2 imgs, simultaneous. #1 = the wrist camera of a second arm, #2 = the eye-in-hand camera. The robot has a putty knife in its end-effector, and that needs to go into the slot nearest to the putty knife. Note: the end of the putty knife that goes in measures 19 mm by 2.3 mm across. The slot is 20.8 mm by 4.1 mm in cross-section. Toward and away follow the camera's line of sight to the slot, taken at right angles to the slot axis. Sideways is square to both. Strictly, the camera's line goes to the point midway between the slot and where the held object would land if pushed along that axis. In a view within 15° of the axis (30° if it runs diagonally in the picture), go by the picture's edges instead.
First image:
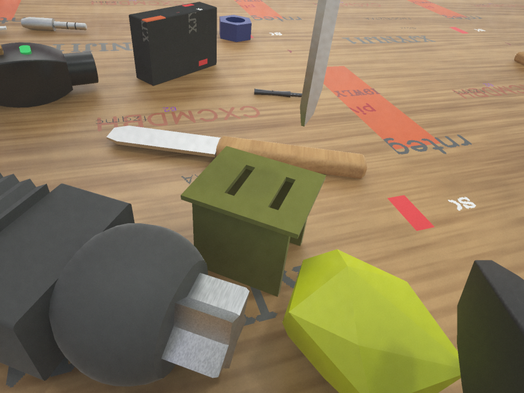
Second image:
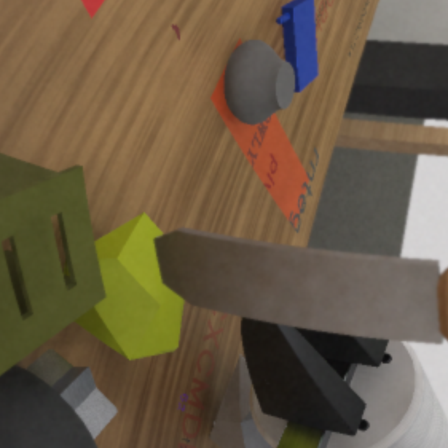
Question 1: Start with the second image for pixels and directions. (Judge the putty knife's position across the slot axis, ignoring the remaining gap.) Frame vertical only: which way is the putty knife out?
Toward the top
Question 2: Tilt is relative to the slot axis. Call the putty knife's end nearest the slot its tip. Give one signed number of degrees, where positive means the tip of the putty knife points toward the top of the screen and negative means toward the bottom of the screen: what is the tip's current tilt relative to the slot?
-2
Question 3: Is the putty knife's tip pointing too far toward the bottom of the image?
Yes
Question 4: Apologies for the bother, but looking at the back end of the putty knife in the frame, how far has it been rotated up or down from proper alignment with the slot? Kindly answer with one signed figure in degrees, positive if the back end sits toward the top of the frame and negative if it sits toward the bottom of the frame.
+2°
